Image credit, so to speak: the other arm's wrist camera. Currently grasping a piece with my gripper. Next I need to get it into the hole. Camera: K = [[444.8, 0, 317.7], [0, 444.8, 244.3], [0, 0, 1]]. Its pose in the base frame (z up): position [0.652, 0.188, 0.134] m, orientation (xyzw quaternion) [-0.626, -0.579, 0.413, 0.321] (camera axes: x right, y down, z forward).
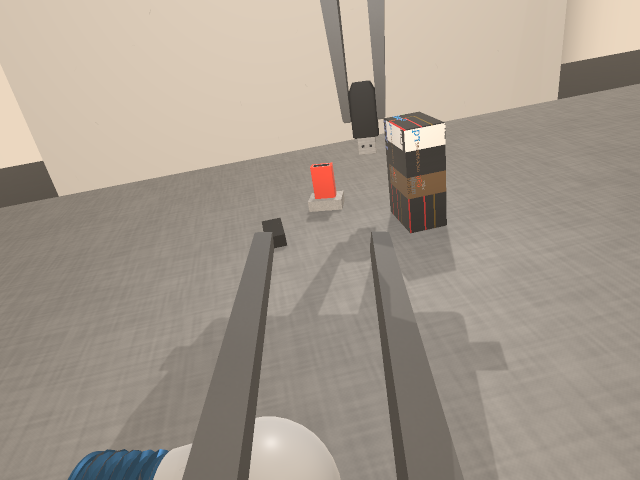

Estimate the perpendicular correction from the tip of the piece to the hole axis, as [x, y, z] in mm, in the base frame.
[-19.0, -34.6, 0.0]
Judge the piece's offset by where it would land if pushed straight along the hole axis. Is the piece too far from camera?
No
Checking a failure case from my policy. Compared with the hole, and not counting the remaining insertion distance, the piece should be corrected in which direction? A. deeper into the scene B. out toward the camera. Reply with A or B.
A
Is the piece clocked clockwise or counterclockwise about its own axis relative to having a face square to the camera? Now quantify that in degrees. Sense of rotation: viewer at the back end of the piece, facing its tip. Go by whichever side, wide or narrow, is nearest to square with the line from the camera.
Unclear from this view: probably between 11° clockwise and 17° counterclockwise. I'd look again from closer, or from another side.
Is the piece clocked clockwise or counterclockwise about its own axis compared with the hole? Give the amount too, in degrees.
Hard to tell from this view: probably between 24° clockwise and 4° counterclockwise. A closer look or another angle would help.
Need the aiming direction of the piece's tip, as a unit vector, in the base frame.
[0.00, 0.00, -1.00]
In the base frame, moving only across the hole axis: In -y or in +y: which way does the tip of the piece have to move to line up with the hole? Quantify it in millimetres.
-y, 34.6 mm
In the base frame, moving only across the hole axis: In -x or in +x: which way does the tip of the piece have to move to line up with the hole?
-x
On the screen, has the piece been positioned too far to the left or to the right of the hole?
It has been positioned too far to the right.
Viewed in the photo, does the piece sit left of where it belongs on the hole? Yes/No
No
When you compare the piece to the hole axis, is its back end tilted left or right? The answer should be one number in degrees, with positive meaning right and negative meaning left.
0
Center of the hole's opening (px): x=321, y=165
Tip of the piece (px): x=367, y=153
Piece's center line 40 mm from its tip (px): x=362, y=94
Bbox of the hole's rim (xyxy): [312, 163, 329, 167]
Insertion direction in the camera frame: [0.15, 0.88, 0.45]
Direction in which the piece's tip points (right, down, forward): [0.15, 0.88, 0.45]
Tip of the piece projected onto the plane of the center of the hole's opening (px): x=369, y=166
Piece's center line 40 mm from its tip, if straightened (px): x=362, y=94
